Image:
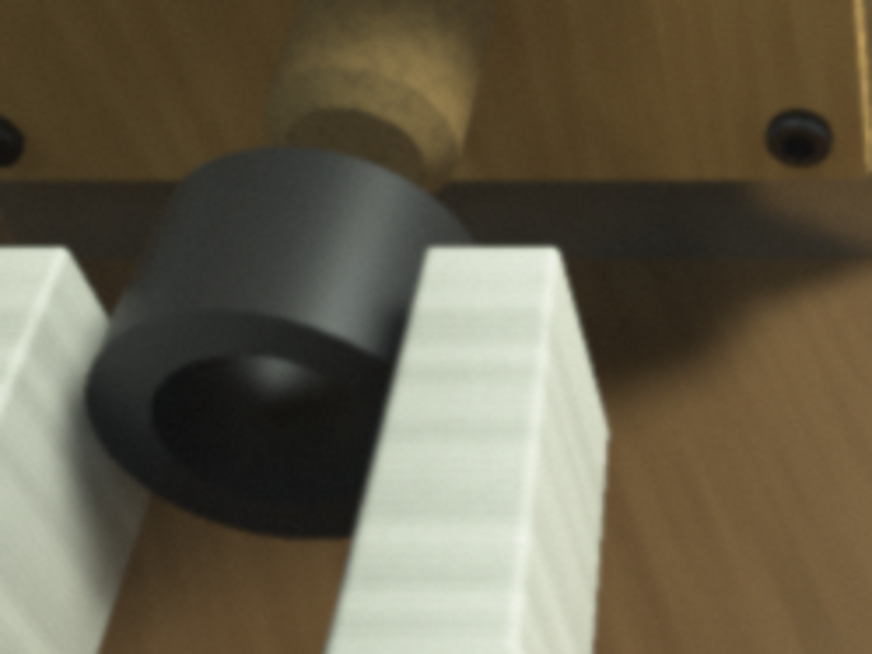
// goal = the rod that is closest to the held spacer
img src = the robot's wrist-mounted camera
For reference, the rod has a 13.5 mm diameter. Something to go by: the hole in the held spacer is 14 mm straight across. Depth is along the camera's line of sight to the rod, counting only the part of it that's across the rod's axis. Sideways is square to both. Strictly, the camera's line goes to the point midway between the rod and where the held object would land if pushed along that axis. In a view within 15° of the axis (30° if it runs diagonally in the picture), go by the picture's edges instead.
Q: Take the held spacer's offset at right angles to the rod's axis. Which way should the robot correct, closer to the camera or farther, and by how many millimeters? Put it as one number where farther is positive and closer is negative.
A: -1 mm
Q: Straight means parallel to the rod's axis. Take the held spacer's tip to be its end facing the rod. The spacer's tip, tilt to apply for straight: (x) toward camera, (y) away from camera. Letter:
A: x
